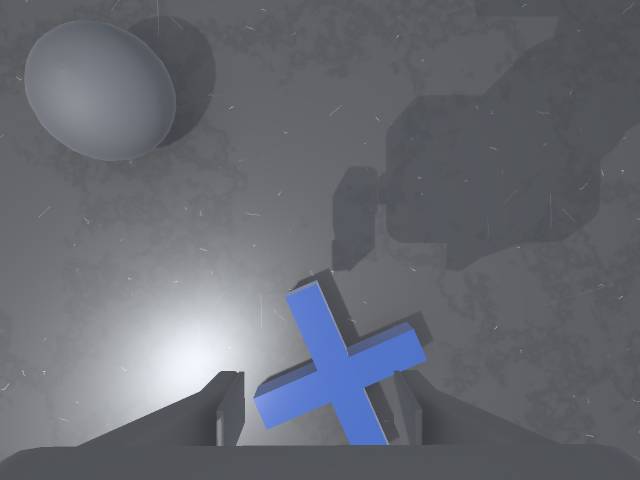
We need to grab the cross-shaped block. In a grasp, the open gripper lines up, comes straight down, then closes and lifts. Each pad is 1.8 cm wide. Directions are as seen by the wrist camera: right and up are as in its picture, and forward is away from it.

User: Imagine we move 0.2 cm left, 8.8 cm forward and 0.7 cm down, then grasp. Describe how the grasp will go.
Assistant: A finger hits the cross-shaped block on the way in.

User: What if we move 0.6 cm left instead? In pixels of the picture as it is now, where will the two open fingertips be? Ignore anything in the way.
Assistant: (227, 396) and (375, 396)

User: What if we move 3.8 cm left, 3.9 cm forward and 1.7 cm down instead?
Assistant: (179, 398) and (293, 397)

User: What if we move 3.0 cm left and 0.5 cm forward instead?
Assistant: (163, 391) and (307, 390)

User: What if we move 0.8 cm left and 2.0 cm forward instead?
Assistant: (236, 375) and (364, 374)
